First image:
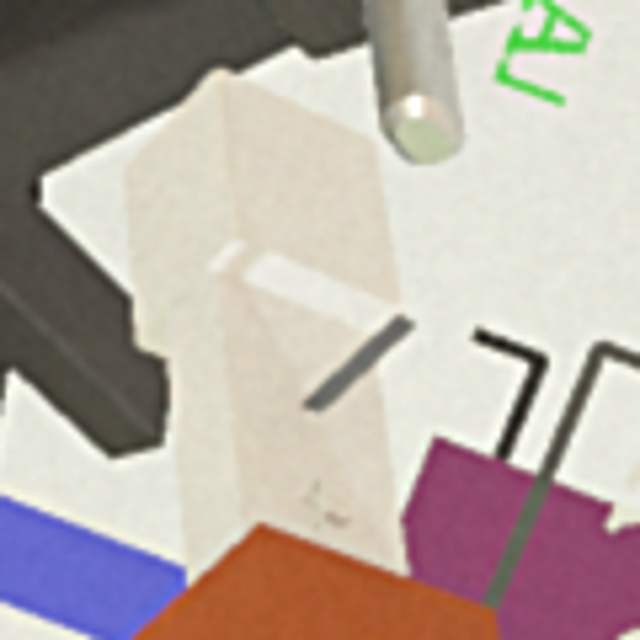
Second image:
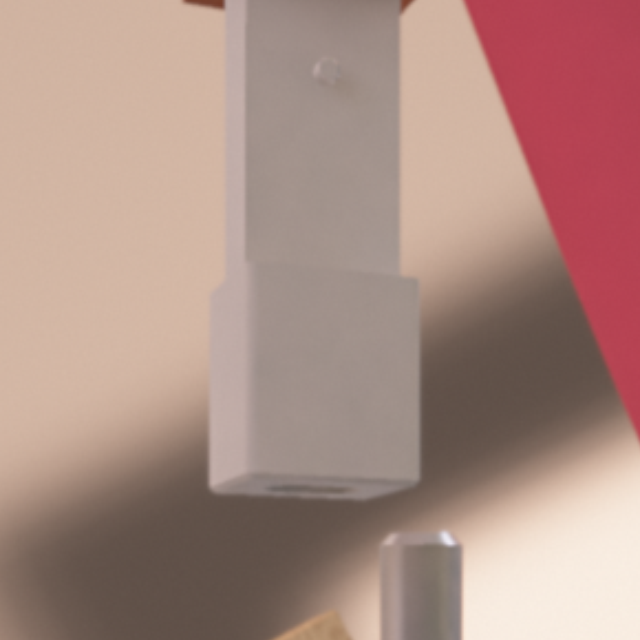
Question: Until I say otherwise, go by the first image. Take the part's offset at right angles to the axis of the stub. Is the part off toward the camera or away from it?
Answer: toward

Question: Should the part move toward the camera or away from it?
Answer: away

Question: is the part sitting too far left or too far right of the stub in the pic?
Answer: too far left

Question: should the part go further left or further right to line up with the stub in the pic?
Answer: further right

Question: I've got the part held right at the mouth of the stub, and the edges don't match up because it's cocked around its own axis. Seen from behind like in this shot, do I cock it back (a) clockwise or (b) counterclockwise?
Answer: a

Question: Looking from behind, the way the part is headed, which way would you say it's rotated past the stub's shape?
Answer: Counterclockwise.

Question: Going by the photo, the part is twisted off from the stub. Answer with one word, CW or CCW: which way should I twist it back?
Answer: CW
